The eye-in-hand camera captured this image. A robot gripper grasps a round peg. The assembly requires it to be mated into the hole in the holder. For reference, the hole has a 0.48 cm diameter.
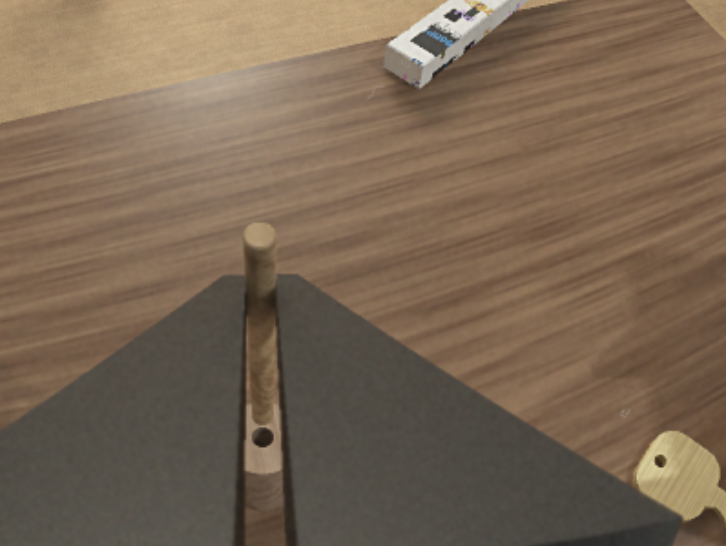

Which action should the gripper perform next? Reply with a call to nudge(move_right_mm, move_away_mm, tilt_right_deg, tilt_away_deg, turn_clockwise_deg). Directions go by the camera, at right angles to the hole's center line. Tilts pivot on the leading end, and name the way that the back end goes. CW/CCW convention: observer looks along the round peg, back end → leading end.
nudge(-0.1, -0.1, 0, 0, 0)
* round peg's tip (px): [262, 416]
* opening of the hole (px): [262, 437]
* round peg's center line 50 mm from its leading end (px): [260, 291]
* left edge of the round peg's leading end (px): [251, 416]
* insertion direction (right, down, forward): [0.00, 0.71, 0.70]
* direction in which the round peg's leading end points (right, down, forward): [0.00, 0.71, 0.70]
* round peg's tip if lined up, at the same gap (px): [262, 416]
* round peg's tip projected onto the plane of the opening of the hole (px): [263, 437]
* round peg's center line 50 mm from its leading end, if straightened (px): [260, 290]
